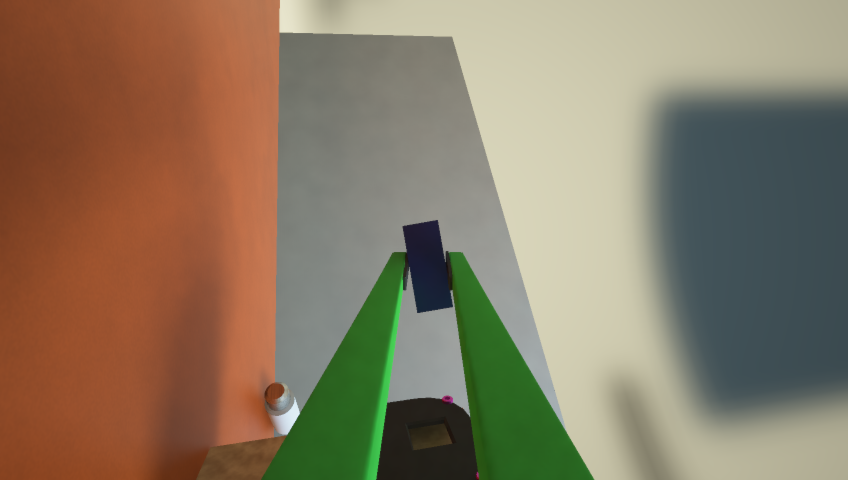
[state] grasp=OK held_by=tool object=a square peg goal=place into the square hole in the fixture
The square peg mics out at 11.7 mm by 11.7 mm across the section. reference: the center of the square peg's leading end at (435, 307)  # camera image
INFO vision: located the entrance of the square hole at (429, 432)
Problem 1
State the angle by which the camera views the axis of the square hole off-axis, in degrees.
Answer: 55
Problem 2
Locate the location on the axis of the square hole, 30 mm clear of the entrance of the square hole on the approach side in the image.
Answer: (426, 349)
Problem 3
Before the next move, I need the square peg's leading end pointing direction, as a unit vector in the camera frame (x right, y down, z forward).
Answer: [0.17, 0.98, -0.04]
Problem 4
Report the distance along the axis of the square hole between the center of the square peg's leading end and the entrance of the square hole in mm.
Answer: 41.8 mm
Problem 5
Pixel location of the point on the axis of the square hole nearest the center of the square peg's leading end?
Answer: (425, 315)
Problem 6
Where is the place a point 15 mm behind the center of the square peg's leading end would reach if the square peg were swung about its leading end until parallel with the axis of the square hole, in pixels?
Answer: (433, 264)
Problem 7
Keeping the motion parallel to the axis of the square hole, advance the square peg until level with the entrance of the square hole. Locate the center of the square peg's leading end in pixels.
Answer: (439, 420)
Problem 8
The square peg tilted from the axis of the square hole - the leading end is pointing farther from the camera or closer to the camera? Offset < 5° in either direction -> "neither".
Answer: Closer
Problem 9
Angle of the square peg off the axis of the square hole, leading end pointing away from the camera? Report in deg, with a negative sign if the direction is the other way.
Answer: -13
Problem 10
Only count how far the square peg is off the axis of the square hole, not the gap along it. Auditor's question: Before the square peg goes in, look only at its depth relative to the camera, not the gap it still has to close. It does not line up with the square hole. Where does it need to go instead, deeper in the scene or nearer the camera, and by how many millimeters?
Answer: Nearer the camera, 6.7 mm
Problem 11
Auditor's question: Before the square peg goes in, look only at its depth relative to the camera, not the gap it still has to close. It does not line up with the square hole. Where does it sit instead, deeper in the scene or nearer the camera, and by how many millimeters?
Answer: Deeper in the scene, 6.7 mm
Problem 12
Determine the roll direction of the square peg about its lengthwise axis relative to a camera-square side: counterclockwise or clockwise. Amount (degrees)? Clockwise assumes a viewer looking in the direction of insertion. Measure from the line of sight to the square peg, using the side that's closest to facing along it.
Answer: 2° clockwise
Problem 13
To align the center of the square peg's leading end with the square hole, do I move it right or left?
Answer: Left
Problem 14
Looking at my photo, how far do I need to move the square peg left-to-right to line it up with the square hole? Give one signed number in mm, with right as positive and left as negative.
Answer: -3.3 mm
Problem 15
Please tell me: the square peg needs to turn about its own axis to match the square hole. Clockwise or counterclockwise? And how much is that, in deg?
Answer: 12° counterclockwise
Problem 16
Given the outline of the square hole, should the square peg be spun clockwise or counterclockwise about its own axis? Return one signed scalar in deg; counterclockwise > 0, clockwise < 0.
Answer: 12
